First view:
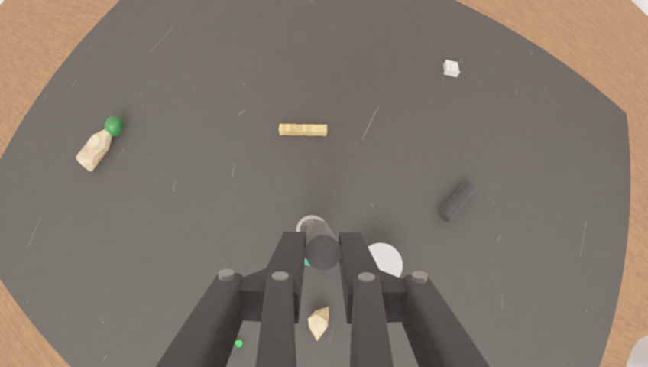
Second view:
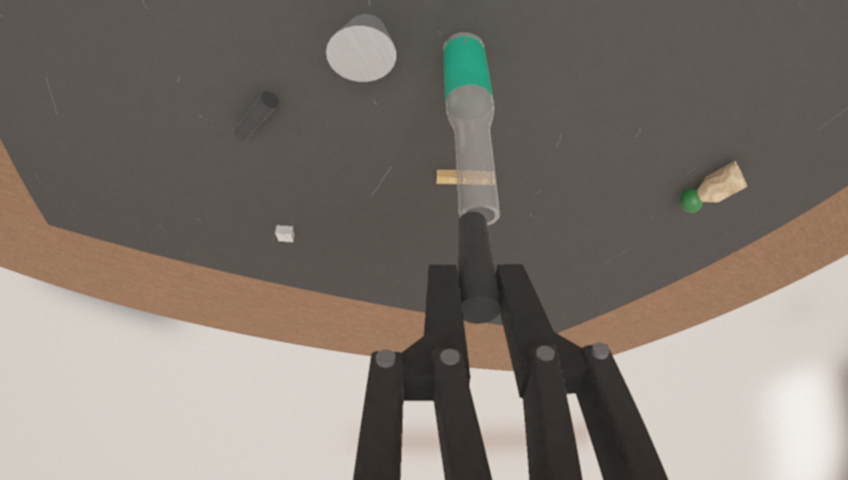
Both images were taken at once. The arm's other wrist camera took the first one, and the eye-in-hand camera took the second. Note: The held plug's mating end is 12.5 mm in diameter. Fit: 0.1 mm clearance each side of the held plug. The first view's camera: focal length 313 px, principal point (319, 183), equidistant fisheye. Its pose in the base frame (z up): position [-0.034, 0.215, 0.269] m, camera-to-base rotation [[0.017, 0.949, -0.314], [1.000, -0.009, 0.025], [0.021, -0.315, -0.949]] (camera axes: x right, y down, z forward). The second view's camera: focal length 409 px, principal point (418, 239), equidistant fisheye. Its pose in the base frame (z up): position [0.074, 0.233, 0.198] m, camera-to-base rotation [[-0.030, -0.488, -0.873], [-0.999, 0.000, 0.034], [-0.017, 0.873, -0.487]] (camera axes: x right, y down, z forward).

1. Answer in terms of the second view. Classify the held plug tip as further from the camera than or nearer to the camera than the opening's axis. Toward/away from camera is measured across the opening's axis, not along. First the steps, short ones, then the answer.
Tip at (472, 223), opening at (479, 216)
Gap along the axis ≈ 3.7 mm
Pushed straight in, it lands at (471, 214)
Its miss has a component of 1.7 px nearer to the camera
Scale that way ≈ 1.38 px/mm
Offset = 1.7 / 1.38 = 1.2 mm
=> nearer

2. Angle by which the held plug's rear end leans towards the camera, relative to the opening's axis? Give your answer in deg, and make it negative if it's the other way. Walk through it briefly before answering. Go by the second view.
If it were straight, the held plug would be seen about 59° from end-on
It's seen about 39° from end-on
Its rear end leans 59 - 39 = 20° nearer to the camera, so its tip points further from the camera
=> 20

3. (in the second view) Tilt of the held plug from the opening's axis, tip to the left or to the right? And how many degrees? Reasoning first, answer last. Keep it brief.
Tip at (472, 223)
30 mm back along its center line: (477, 280)
If it were straight, that would be at (476, 296)
The difference has a component of 2.0 px to the right
At about 2.94 px/mm, that's 2.0 / 2.94 = 0.7 mm
Its rear end leans asin(0.7 / 30) = 1° that way, so its tip points to the left
=> 1° left

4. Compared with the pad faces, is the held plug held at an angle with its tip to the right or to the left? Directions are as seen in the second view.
right

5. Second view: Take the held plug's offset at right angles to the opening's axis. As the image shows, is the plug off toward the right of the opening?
No

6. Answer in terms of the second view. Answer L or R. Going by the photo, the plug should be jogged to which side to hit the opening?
R

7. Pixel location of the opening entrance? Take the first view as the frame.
(312, 230)

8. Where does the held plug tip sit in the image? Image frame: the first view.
(318, 231)

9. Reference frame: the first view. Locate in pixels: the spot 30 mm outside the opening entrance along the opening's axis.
(311, 218)

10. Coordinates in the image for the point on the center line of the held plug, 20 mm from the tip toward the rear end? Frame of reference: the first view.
(320, 239)

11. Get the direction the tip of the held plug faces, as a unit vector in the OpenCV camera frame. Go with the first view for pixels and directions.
[-0.05, -0.03, 1.00]

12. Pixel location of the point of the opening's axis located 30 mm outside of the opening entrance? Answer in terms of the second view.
(483, 287)

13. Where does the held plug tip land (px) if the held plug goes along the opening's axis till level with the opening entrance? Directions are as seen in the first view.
(318, 232)

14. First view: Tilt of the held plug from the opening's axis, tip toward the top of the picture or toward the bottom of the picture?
up

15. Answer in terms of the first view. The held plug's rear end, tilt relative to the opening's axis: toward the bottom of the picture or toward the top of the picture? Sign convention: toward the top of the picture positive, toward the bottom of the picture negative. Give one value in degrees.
-20
